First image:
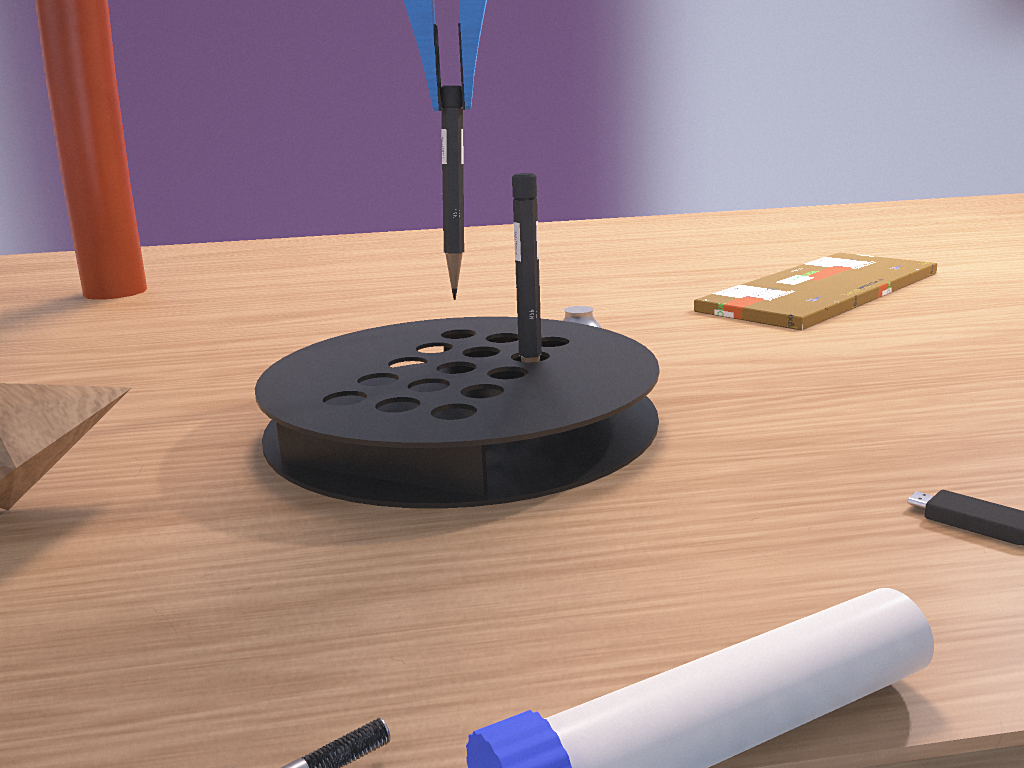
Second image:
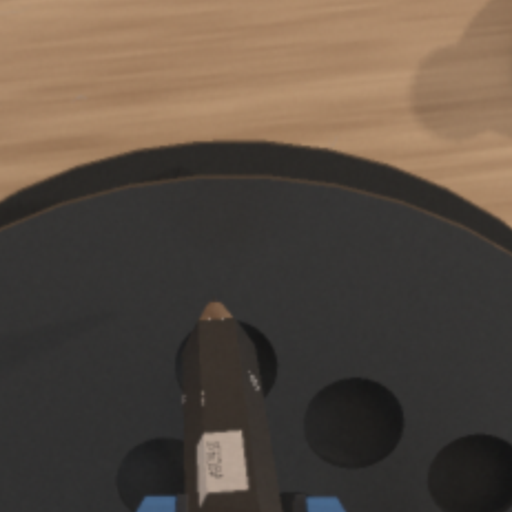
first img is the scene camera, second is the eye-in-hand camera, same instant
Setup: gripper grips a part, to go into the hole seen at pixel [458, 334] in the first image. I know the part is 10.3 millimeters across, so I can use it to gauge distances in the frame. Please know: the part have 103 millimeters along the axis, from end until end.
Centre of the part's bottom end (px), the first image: (454, 299)
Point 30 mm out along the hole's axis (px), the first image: (454, 273)
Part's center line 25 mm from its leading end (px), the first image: (453, 250)
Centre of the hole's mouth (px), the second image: (226, 367)
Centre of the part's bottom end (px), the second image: (214, 300)
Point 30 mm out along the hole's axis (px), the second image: (224, 443)
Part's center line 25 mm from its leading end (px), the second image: (218, 351)
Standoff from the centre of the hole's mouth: 13.3 mm
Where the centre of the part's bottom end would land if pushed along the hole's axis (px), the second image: (215, 272)
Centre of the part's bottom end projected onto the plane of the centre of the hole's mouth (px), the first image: (456, 325)
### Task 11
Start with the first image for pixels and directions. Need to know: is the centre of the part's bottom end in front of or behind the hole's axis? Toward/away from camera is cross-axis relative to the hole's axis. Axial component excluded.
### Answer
Behind
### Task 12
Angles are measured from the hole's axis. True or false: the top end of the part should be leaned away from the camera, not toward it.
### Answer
False
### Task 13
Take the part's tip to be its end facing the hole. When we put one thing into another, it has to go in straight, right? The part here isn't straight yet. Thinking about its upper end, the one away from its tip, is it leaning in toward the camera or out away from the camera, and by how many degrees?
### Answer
Out away from the camera, 3 degrees.
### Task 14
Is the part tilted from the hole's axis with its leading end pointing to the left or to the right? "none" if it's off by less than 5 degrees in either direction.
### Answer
none
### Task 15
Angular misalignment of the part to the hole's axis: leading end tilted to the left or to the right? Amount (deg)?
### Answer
3 degrees left
